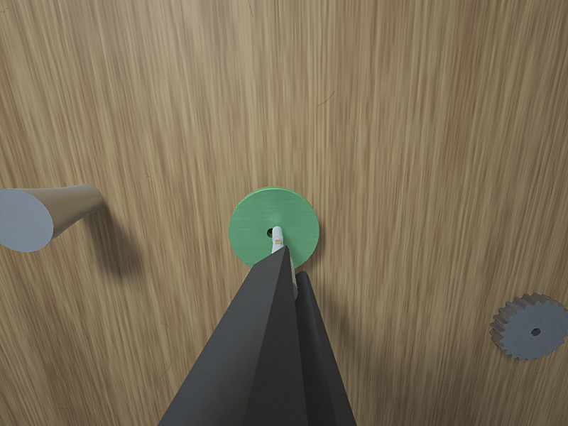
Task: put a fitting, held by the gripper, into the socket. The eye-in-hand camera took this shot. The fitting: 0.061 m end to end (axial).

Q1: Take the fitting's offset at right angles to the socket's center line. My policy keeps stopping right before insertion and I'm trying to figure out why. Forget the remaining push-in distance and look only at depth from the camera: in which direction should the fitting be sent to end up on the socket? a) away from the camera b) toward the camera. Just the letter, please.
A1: a

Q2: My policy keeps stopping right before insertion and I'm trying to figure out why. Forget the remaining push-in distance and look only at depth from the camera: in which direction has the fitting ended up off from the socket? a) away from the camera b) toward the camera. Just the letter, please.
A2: b

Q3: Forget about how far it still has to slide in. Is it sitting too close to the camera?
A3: Yes

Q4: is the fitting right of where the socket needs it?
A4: yes

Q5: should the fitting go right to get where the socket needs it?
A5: no
